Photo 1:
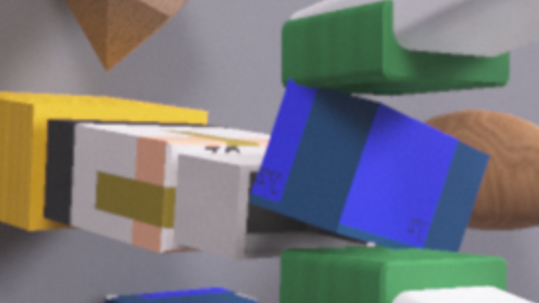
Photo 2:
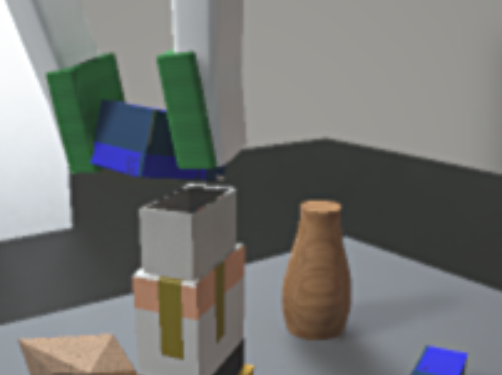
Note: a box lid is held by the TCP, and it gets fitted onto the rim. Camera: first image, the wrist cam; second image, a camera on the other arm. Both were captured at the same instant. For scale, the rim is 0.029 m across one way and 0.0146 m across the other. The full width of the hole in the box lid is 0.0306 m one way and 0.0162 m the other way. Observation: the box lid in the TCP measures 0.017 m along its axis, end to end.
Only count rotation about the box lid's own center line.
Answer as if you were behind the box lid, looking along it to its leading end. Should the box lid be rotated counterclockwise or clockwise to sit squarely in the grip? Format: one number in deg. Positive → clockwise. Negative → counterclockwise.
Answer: -12
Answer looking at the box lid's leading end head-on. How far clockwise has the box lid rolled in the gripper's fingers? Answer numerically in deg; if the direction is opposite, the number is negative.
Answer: -12
